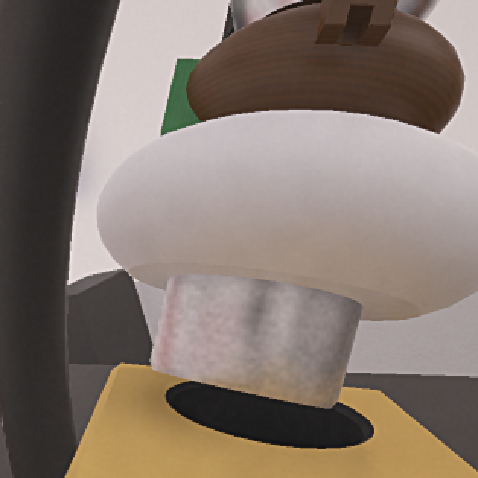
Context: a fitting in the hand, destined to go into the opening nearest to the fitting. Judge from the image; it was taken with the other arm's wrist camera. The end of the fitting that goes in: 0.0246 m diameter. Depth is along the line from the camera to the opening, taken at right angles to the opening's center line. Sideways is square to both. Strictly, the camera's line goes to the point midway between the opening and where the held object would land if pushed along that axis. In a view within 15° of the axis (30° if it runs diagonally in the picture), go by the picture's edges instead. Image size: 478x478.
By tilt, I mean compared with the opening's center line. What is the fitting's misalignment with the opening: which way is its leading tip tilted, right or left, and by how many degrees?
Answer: Left, 4 degrees
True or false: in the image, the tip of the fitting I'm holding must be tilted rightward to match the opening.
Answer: True
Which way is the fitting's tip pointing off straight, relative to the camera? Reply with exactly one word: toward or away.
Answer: toward
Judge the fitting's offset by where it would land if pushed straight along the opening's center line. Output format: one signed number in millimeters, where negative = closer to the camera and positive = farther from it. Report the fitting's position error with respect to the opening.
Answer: -3.1
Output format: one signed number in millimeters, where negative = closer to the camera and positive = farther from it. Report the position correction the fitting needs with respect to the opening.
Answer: 3.1
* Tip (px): (235, 387)
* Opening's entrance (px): (261, 407)
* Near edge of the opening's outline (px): (258, 439)
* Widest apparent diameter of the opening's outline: 196 px
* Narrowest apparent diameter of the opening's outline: 55 px
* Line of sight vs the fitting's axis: 88 degrees
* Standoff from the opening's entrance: 3.3 mm
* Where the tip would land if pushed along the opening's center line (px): (231, 409)
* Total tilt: 16 degrees
